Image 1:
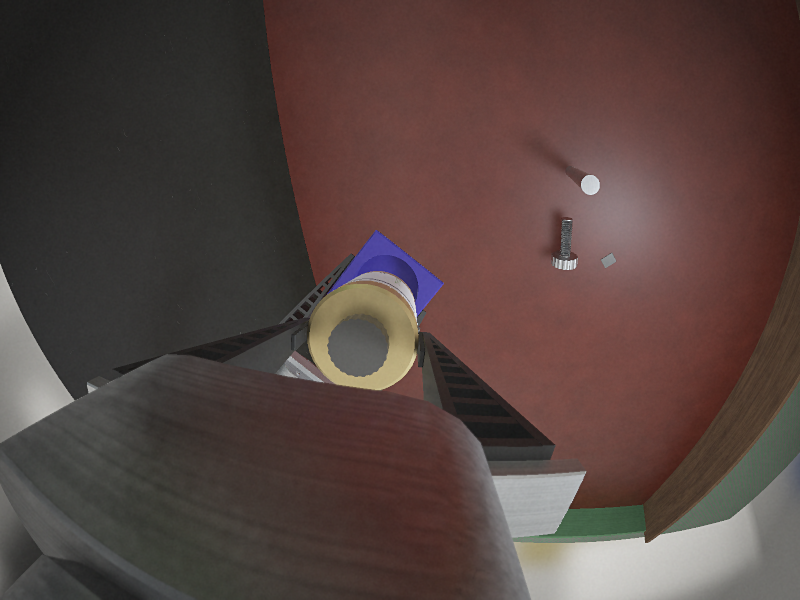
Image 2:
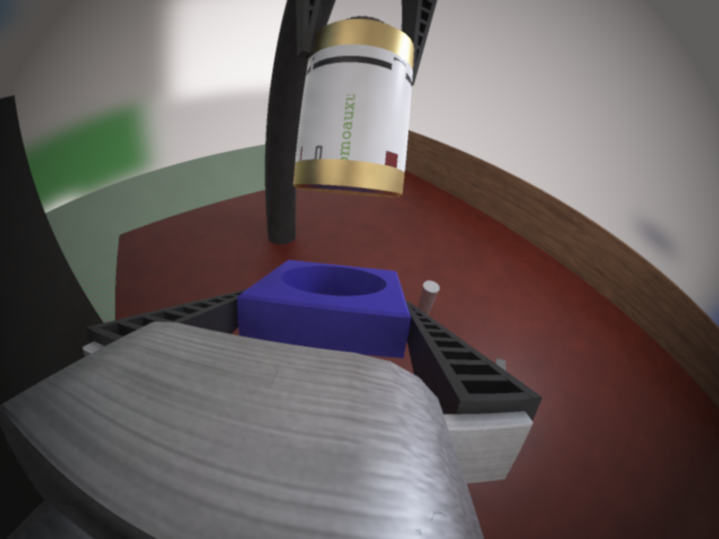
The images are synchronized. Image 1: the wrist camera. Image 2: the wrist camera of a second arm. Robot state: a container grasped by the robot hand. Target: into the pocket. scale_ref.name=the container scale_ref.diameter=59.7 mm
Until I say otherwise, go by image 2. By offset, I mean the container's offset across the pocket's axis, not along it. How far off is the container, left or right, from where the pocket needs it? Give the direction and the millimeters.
3.5 mm right
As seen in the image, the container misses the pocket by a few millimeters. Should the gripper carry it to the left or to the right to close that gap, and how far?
To the left, 3.5 mm
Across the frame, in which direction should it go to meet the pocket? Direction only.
left
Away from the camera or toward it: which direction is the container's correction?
Away from the camera.
